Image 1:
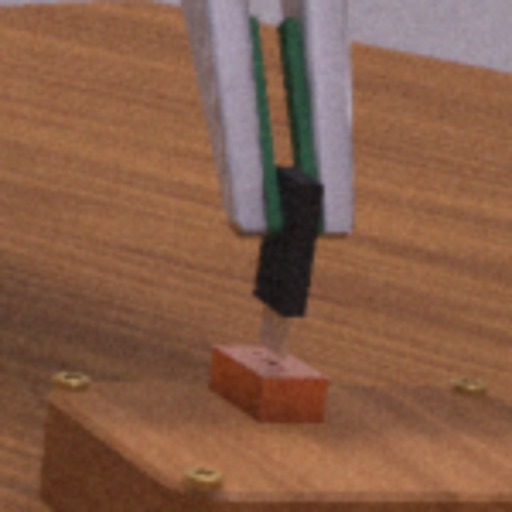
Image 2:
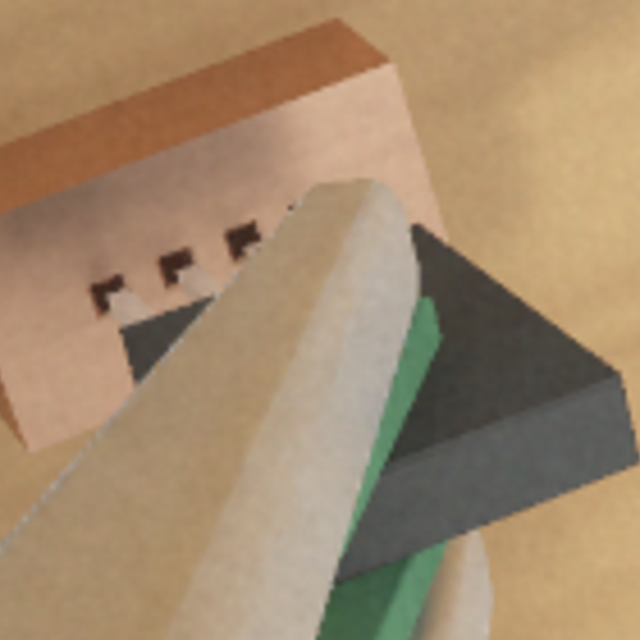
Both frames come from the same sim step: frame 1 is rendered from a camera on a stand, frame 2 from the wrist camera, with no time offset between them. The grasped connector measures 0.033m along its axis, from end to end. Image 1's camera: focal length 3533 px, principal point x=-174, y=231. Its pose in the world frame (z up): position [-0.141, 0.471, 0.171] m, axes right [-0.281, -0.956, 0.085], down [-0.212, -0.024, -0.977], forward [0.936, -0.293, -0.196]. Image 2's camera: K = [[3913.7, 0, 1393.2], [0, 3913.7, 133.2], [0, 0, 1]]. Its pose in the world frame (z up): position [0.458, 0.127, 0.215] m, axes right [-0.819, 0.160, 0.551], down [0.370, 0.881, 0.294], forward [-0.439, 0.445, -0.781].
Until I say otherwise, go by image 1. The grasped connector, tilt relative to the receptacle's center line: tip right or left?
Left

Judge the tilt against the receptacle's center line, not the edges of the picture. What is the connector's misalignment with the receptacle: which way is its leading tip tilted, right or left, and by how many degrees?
Left, 2 degrees

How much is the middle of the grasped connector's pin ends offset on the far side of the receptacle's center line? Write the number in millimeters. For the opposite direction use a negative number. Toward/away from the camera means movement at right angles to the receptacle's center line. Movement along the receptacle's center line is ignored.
0.1

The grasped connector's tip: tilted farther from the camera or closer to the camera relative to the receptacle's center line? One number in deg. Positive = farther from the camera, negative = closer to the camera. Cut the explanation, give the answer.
1

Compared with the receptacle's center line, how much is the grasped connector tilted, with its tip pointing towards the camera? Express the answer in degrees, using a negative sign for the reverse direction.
-1

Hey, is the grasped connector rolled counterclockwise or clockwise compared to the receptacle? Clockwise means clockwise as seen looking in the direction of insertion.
Clockwise
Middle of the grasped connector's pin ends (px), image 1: x=271, y=351
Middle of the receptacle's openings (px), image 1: x=270, y=361
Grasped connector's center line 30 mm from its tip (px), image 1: x=296, y=188
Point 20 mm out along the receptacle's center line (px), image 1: x=282, y=252
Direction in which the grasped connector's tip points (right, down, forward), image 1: [-0.12, 0.97, 0.21]
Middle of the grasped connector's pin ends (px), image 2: x=223, y=265
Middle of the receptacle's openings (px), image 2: x=213, y=255
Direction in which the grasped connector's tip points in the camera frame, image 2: [-0.57, -0.26, 0.78]
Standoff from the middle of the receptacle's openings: 1.8 mm
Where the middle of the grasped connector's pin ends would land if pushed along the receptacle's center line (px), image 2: x=211, y=253
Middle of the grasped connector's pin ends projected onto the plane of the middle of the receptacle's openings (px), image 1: x=270, y=361

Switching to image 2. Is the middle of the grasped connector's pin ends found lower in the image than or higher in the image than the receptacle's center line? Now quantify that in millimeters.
Higher, 0.1 mm

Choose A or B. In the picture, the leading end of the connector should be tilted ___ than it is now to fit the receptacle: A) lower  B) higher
B
